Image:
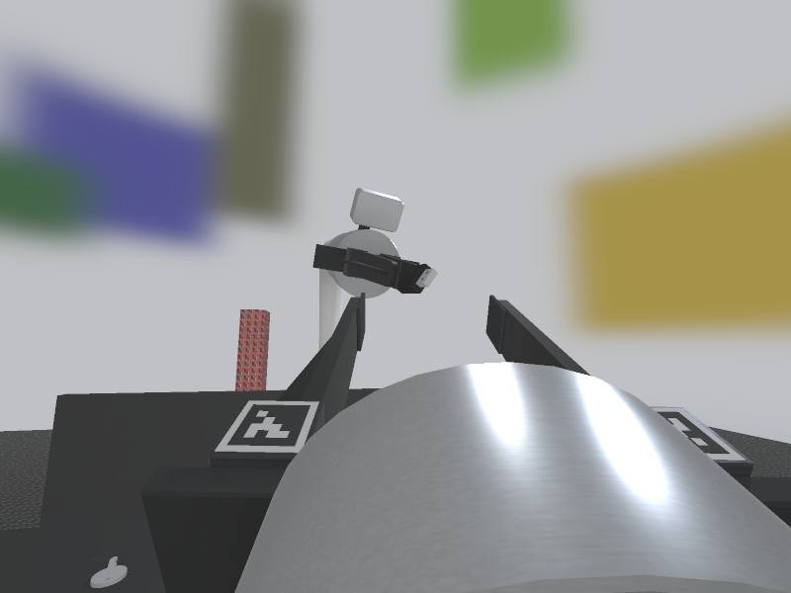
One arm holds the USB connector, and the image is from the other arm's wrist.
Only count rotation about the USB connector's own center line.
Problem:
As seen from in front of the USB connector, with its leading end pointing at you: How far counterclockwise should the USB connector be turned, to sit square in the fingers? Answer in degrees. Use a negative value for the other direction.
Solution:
29.5
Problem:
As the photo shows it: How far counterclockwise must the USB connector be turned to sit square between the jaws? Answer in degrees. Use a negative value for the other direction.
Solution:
29.5
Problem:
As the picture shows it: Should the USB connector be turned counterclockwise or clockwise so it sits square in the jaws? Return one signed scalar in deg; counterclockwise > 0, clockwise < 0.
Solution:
29.5
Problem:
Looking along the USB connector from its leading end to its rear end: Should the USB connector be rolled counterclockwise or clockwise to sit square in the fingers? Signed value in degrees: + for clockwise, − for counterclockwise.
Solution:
-29.5
